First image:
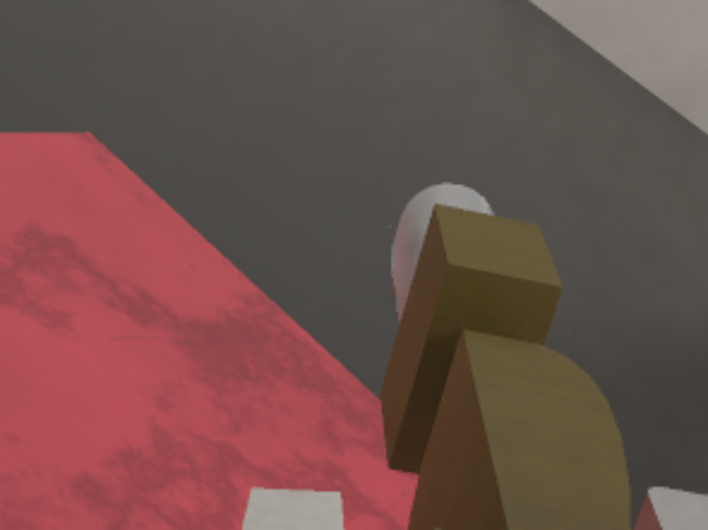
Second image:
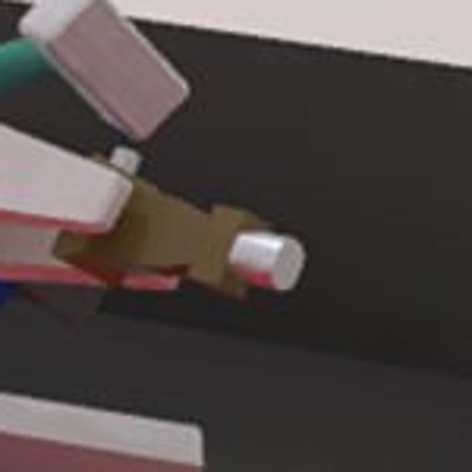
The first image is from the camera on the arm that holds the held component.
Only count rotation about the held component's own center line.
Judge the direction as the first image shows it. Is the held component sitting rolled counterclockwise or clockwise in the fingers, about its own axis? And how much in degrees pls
8.8° clockwise
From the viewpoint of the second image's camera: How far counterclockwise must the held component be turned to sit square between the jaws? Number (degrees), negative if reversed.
-8.8
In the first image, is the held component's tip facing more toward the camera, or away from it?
away
